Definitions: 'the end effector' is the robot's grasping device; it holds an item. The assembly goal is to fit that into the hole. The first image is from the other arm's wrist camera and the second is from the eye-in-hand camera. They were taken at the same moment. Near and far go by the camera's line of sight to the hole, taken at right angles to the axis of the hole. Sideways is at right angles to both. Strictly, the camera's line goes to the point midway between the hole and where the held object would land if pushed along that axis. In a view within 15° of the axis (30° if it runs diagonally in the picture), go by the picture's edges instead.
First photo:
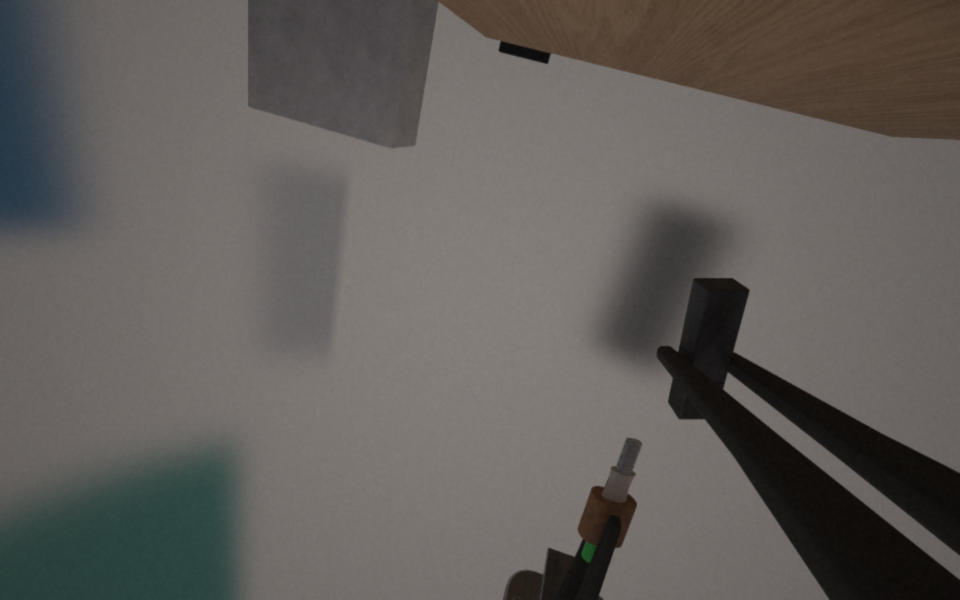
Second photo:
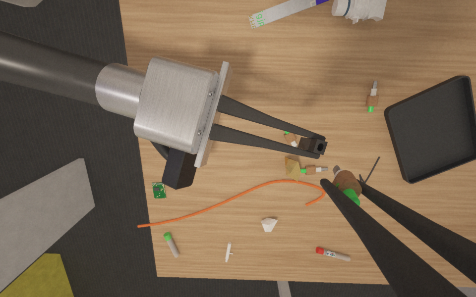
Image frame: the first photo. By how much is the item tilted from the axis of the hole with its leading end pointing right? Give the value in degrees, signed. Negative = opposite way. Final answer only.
8
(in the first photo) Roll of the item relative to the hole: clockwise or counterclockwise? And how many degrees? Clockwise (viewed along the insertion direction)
5 degrees clockwise
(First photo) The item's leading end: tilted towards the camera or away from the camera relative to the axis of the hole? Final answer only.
Away
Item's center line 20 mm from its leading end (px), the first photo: [616, 490]
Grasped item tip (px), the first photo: [634, 440]
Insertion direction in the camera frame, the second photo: [-0.02, -0.10, 1.00]
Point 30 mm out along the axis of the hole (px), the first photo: [674, 481]
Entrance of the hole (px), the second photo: [320, 147]
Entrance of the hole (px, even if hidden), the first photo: [690, 409]
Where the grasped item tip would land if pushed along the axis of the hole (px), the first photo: [642, 395]
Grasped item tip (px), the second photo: [335, 168]
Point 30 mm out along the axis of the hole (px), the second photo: [338, 151]
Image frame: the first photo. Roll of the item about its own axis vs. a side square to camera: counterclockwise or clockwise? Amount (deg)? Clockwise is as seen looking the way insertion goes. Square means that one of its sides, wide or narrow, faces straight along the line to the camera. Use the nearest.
34 degrees clockwise
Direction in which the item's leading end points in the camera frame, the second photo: [0.25, -0.28, 0.93]
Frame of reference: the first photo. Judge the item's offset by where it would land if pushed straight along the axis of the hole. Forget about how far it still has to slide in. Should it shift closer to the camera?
Yes
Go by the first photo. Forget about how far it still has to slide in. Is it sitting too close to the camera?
No
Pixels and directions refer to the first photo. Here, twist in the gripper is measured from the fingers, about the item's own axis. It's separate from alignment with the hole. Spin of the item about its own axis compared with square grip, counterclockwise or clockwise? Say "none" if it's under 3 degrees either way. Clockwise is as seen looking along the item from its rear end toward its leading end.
Clockwise
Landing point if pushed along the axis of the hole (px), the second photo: [324, 164]
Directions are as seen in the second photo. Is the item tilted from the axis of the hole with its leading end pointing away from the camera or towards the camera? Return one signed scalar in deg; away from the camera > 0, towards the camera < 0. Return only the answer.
12
